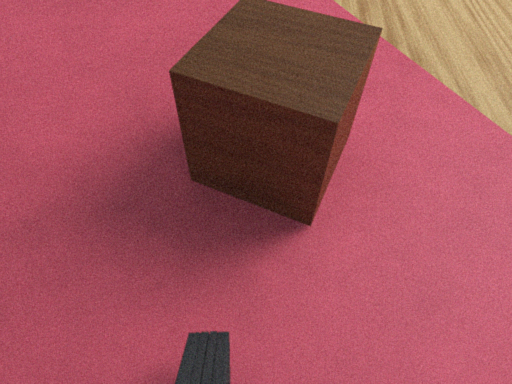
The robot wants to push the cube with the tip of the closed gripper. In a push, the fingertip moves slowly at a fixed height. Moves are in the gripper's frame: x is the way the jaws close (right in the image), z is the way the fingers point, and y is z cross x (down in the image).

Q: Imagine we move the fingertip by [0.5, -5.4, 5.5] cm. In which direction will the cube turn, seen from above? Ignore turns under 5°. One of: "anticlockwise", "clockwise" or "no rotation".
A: clockwise
